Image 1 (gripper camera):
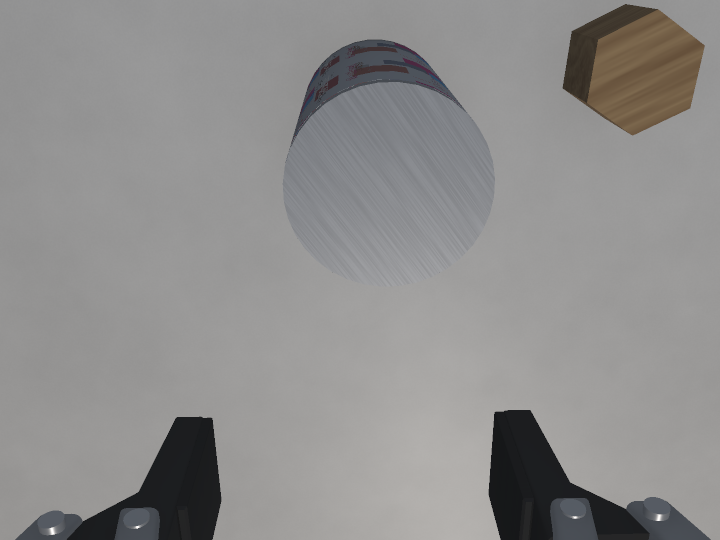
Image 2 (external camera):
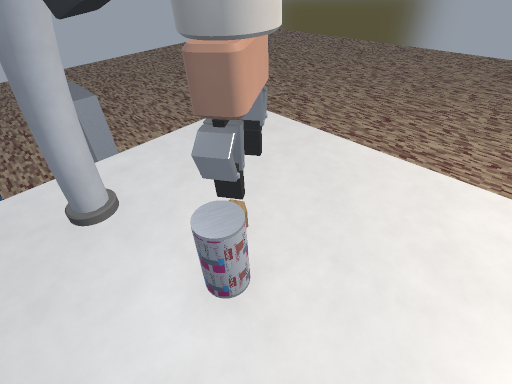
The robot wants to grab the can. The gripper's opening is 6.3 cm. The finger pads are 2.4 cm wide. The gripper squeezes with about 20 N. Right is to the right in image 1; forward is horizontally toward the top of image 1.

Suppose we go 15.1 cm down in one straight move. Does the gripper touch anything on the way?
Yes
